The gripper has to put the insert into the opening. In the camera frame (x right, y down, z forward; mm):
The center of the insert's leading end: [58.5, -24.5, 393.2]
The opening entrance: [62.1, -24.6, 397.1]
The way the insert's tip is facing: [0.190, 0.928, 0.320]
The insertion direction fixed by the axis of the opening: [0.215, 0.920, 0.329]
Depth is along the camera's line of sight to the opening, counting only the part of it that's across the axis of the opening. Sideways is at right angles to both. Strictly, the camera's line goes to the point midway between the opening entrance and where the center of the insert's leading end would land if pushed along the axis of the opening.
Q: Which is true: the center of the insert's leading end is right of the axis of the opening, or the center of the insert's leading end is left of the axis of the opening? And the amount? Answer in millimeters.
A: Left, 2.9 mm
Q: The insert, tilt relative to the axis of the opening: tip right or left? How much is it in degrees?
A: Left, 1.4°
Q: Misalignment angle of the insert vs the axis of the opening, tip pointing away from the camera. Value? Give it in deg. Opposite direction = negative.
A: -0.8
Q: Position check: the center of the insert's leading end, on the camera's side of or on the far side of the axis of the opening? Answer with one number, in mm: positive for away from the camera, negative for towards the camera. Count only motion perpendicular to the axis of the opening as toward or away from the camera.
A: -4.0
